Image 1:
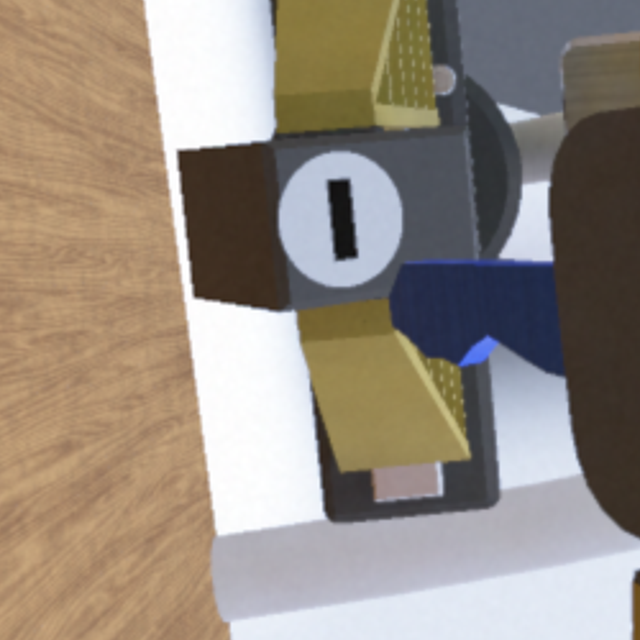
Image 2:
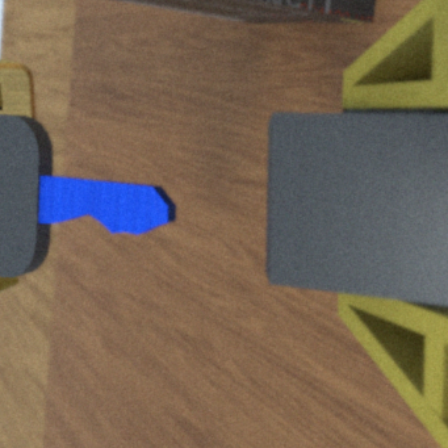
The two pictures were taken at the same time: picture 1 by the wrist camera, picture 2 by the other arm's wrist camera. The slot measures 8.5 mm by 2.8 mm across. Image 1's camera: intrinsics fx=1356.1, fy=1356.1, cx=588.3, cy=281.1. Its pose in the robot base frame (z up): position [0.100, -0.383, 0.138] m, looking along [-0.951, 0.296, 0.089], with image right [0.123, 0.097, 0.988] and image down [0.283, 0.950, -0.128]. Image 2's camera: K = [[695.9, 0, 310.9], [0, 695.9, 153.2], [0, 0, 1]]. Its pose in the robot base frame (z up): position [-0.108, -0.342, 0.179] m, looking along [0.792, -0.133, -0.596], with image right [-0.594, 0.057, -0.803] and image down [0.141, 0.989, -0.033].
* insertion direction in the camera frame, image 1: [-0.59, -0.05, 0.81]
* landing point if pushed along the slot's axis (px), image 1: (266,291)
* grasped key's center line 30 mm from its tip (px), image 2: (23,196)
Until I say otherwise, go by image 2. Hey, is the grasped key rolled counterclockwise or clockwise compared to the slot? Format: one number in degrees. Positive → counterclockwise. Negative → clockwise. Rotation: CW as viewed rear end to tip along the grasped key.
0
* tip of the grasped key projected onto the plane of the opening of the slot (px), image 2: (348,228)
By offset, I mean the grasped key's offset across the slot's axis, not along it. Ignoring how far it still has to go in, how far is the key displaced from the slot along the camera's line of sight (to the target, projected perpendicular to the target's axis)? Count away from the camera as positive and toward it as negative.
+9.8 mm
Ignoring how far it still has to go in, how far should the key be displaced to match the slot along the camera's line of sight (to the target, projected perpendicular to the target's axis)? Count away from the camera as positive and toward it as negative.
-9.8 mm
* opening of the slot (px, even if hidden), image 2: (324,186)
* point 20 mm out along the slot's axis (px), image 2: (188,179)
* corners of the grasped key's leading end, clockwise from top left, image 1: (388,297), (412,293), (415,321), (391,325)
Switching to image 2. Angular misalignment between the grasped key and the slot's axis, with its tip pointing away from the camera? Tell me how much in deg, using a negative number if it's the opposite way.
1
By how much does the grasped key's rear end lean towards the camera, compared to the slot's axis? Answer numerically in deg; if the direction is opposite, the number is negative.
1
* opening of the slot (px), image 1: (342,219)
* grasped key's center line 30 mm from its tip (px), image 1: (620,324)
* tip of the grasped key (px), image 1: (402,309)
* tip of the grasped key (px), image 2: (171,213)
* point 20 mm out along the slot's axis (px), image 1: (437,221)
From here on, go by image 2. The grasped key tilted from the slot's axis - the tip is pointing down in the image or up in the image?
down
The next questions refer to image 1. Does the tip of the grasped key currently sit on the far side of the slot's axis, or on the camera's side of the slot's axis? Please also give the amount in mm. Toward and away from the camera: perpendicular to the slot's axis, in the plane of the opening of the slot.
camera's side, 7.8 mm
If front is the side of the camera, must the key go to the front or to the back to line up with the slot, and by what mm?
To the back, 7.8 mm.
